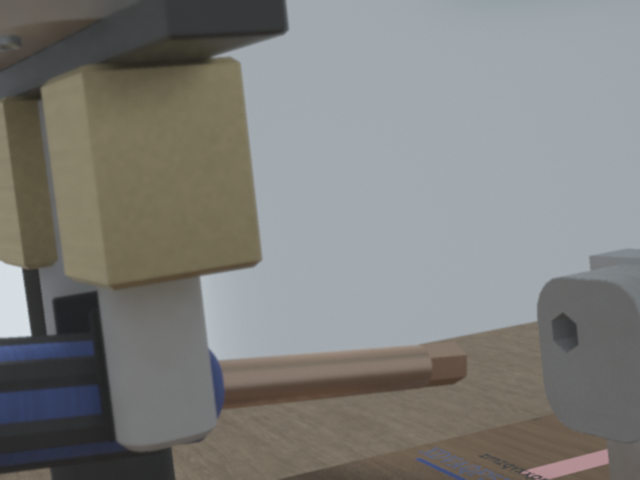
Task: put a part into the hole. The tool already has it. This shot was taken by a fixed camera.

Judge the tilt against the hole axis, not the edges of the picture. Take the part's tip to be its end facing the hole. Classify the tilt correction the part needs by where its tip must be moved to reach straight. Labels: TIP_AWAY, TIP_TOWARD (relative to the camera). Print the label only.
TIP_TOWARD
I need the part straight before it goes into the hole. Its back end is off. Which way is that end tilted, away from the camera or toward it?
Toward the camera.
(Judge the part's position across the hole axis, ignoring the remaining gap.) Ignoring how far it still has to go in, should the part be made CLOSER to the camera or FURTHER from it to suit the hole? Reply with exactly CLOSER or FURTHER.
FURTHER
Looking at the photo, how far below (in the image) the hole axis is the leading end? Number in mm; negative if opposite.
0.9
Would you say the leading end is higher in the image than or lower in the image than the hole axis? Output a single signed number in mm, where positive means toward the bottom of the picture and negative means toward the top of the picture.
0.9
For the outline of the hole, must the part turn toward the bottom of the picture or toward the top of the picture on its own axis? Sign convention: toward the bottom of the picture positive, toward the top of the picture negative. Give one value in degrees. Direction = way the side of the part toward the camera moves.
-1
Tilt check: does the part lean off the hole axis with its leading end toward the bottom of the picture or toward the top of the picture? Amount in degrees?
6 degrees down
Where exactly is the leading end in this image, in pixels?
[456, 363]
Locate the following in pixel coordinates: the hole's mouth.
[564, 332]
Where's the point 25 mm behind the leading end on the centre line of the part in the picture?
[357, 372]
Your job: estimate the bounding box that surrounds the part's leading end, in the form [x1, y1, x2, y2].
[445, 345, 467, 380]
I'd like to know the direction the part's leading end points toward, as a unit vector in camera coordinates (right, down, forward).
[0.84, -0.01, 0.55]
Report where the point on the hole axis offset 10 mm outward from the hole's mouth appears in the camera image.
[530, 340]
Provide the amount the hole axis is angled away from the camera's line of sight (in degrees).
50
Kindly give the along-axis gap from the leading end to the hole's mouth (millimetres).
32.9
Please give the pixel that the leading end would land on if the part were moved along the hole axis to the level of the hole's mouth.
[576, 334]
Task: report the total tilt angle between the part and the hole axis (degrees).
9
